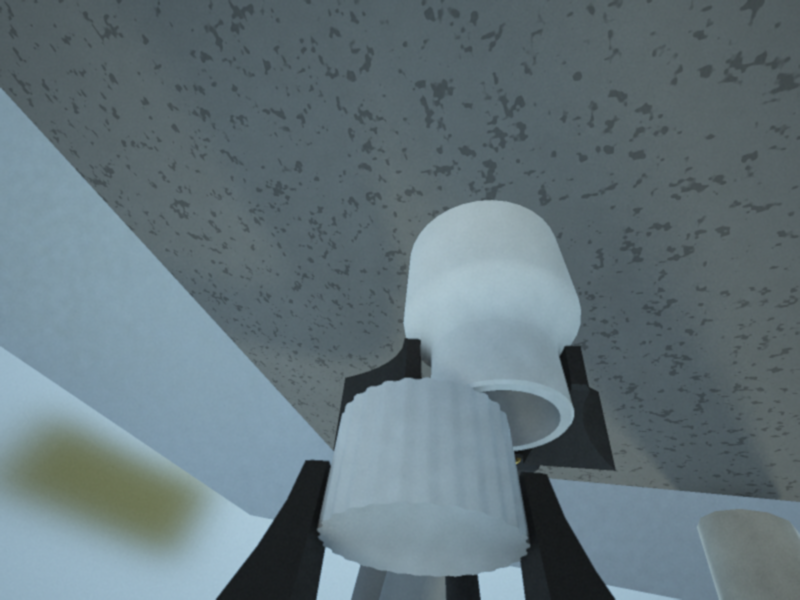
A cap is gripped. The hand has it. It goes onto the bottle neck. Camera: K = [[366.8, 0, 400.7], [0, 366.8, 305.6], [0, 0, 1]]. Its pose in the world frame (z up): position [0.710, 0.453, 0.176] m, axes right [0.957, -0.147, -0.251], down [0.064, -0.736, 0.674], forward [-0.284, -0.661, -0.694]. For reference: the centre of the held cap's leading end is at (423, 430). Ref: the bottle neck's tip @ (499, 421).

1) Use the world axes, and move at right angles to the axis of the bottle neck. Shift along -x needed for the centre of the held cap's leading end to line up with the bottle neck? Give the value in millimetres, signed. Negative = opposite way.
-16.9

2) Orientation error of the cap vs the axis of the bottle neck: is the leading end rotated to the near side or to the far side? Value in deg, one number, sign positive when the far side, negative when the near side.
4

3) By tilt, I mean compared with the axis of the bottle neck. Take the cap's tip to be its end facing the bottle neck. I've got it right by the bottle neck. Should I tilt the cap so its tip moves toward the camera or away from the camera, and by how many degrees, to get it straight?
Tip toward the camera, 4°

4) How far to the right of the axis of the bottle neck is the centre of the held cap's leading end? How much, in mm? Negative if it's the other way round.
-17.1

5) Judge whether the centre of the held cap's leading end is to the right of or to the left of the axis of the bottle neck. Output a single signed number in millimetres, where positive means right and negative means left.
-17.1

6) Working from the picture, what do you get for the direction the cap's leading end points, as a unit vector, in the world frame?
[-0.19, -0.04, -0.98]

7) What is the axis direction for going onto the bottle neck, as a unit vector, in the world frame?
[-0.17, 0.03, -0.99]

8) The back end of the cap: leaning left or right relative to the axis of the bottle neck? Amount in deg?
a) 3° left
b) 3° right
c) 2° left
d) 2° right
d

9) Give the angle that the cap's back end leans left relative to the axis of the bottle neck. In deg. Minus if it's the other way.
-2

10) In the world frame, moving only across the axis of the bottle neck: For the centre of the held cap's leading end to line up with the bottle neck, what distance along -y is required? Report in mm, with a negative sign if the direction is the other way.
0.4
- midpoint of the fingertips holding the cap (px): (423, 477)
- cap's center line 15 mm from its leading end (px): (422, 498)
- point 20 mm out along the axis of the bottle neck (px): (511, 520)
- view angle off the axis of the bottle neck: 62°
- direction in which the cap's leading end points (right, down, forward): [0.07, -0.65, 0.76]
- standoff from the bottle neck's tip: 2.3 mm
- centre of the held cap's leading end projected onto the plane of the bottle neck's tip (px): (424, 420)
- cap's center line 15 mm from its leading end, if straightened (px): (420, 500)
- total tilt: 4°
